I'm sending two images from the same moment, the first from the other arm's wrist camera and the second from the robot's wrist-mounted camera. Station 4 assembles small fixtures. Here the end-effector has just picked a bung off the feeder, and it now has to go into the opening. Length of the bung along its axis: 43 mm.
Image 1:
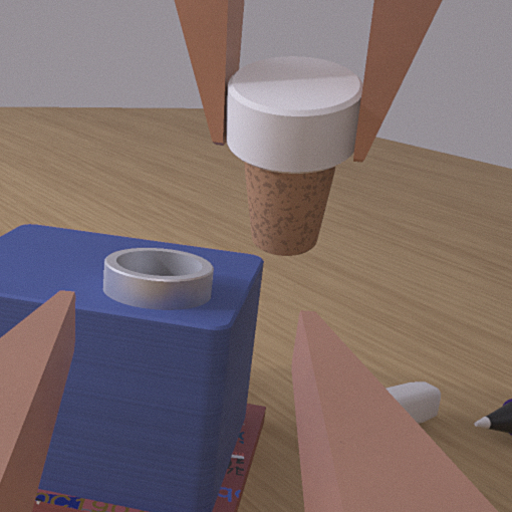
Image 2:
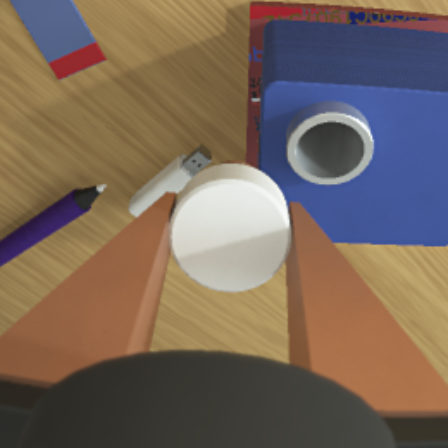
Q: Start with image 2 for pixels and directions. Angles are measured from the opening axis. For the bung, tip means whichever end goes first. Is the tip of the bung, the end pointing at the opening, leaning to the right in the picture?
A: No

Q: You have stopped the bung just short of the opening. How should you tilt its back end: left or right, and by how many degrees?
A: Left, 3°

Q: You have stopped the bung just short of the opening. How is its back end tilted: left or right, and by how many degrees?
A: Right, 3°

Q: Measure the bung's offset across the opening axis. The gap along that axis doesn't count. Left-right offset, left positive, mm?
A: 31.7 mm

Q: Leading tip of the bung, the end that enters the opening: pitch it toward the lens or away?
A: Toward the lens

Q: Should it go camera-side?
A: Yes.

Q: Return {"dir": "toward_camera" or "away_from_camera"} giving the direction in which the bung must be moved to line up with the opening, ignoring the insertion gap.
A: {"dir": "toward_camera"}
